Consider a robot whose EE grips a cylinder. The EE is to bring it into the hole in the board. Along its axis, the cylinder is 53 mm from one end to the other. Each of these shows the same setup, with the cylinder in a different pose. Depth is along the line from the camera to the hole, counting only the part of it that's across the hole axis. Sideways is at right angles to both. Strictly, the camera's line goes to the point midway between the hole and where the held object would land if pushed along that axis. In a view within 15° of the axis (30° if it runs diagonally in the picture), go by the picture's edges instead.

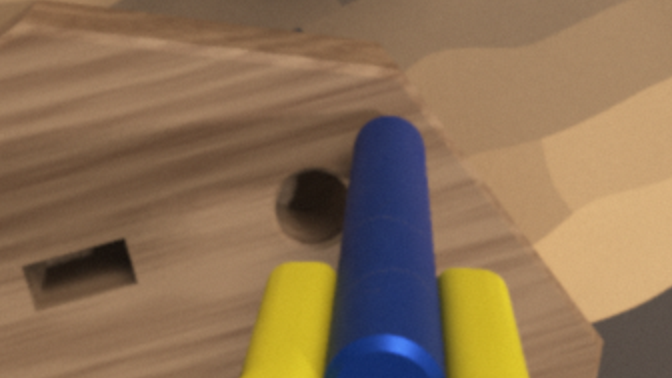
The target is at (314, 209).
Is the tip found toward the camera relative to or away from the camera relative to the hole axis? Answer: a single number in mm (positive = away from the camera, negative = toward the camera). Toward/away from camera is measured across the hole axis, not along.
-3.8
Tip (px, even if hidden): (389, 148)
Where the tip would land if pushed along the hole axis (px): (384, 140)
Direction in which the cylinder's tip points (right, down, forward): [0.07, -0.12, 0.99]

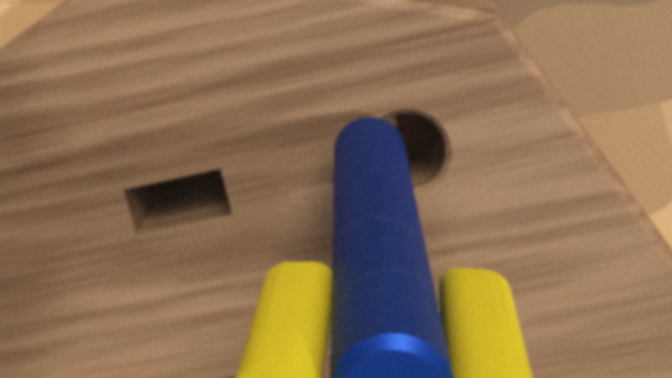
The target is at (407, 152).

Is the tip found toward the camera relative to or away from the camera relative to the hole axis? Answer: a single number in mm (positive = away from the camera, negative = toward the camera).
-0.8
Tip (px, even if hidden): (369, 149)
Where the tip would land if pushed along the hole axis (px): (369, 143)
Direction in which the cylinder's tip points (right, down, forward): [0.02, -0.12, 0.99]

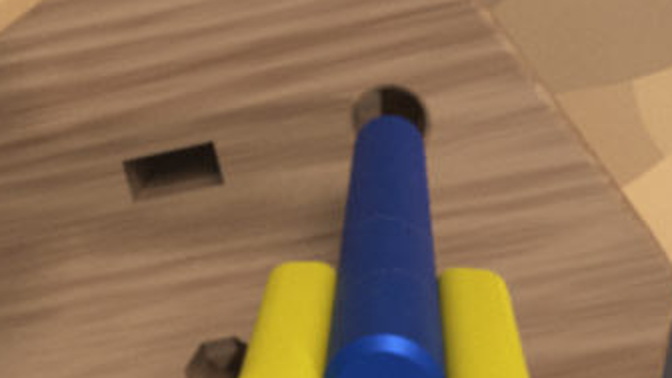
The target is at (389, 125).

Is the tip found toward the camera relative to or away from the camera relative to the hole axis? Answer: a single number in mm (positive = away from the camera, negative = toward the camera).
0.0
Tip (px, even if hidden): (389, 148)
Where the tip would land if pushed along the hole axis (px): (389, 125)
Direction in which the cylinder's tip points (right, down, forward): [0.07, -0.12, 0.99]

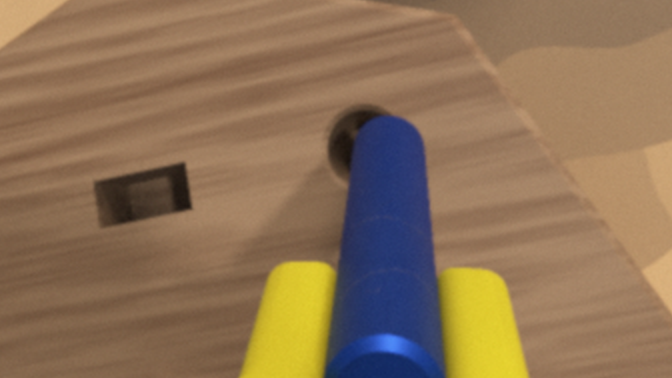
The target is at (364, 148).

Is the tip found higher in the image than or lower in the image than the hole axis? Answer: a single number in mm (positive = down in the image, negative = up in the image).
0.3
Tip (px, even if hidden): (389, 148)
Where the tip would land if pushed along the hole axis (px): (393, 150)
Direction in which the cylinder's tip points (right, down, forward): [0.07, -0.12, 0.99]

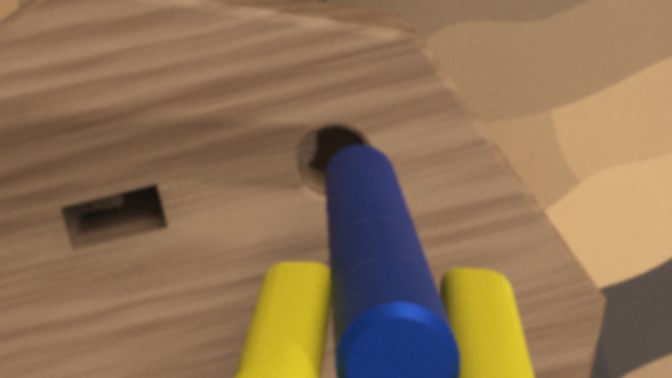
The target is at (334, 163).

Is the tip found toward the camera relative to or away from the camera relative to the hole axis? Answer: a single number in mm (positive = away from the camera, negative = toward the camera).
-0.8
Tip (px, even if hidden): (359, 178)
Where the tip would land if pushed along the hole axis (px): (348, 150)
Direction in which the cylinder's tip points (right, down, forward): [-0.01, -0.03, 1.00]
